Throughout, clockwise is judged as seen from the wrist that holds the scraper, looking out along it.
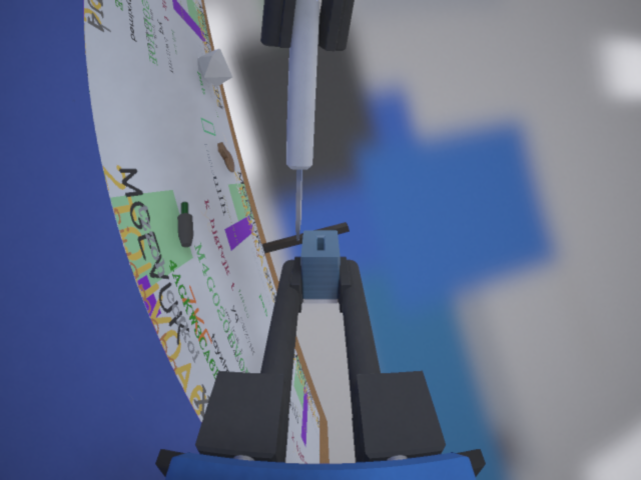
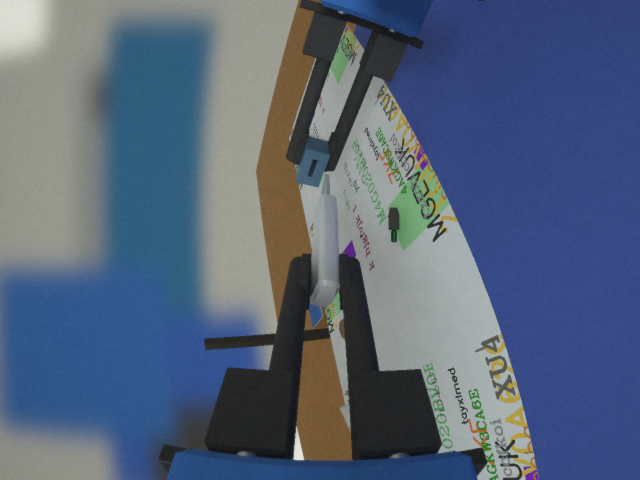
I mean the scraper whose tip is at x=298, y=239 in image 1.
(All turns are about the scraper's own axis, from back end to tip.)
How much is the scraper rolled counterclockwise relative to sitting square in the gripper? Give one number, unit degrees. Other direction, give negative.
-17

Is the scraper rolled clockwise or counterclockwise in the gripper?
Clockwise
